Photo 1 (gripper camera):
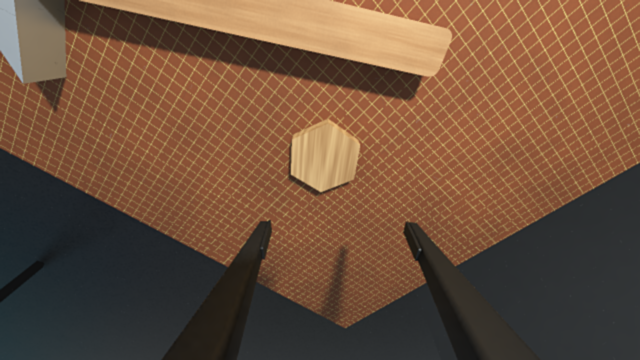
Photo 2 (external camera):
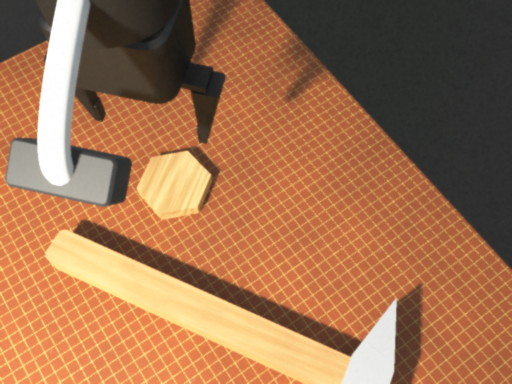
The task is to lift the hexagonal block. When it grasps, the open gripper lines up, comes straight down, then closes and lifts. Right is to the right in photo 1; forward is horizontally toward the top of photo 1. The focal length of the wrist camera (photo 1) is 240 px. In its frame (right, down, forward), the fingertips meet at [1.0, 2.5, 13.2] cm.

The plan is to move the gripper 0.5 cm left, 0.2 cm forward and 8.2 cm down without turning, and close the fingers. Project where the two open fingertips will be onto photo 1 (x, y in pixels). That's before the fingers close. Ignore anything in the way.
[283, 157] and [369, 158]

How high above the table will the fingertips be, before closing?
0.8 cm

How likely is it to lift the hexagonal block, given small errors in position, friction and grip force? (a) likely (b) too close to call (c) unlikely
a
